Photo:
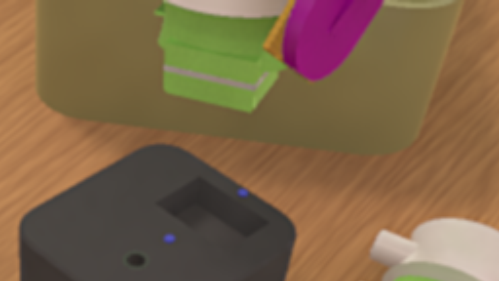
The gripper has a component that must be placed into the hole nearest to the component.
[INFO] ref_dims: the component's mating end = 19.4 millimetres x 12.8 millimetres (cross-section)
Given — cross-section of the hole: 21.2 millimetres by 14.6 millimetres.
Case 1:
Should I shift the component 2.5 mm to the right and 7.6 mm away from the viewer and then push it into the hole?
Not yet. That move goes the wrong way. Swing the component's top 5.5° to the right, pivoting on its tip. Twist it 18.3° clockwise, as seen from its top. Shift the component 2.5 mm to the right and 7.6 mm toward the viewer. Then push it straight in.
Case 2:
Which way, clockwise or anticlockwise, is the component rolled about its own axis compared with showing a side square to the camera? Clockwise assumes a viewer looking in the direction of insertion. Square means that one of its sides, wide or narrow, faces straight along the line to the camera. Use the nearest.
Clockwise
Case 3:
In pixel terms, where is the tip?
[220, 87]
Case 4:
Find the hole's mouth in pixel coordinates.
[212, 212]
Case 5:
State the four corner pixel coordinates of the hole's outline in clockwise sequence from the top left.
[154, 203], [199, 176], [270, 222], [225, 251]
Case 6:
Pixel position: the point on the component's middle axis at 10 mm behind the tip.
[223, 39]
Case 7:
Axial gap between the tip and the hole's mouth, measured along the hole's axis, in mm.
24.8 mm
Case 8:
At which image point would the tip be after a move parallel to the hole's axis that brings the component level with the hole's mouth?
[204, 189]
